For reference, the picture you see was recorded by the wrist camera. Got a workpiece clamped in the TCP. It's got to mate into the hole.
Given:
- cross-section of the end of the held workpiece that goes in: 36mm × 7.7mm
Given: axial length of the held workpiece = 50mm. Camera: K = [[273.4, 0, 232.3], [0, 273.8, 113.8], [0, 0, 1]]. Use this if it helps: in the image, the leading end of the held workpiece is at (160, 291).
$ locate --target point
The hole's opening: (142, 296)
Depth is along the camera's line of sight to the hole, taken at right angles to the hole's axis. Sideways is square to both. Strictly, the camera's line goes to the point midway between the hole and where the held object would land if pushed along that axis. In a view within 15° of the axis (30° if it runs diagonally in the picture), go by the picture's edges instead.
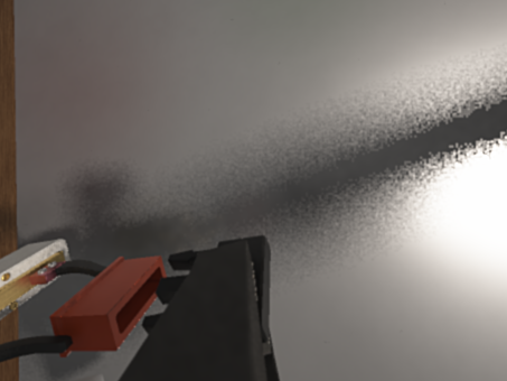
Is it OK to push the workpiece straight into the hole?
No. Twist the workpiece 20.5° clockwise, as seen from its tail end. Move the workpiece 1 mm down in the image and 14 mm farther from the camera. Then push it straight in.
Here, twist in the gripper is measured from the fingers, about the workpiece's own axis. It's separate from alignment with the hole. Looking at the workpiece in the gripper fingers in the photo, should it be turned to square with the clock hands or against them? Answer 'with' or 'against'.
with
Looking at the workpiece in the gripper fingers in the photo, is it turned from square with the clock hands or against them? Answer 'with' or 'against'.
against
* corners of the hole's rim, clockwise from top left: (159, 265), (163, 280), (120, 336), (114, 316)
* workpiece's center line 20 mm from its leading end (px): (200, 287)
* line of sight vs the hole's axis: 52.5°
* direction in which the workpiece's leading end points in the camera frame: [-0.93, 0.25, 0.26]
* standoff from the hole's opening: 21 mm
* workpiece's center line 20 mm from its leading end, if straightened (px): (200, 287)
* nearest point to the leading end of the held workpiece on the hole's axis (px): (177, 293)
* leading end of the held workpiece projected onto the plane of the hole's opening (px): (124, 293)
